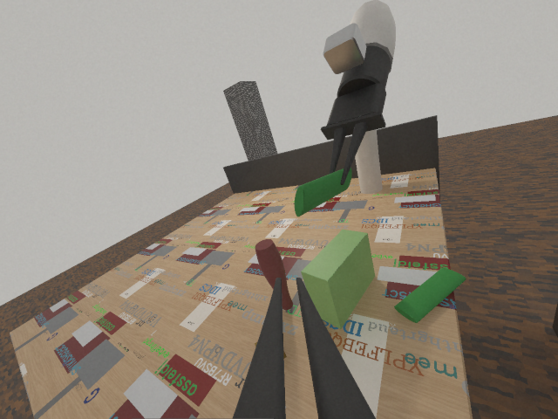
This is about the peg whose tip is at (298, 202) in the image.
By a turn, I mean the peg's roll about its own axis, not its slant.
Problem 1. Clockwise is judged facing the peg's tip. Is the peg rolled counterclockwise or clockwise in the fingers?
clockwise
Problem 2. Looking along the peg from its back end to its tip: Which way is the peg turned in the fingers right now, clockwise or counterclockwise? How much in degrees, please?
counterclockwise, 19°
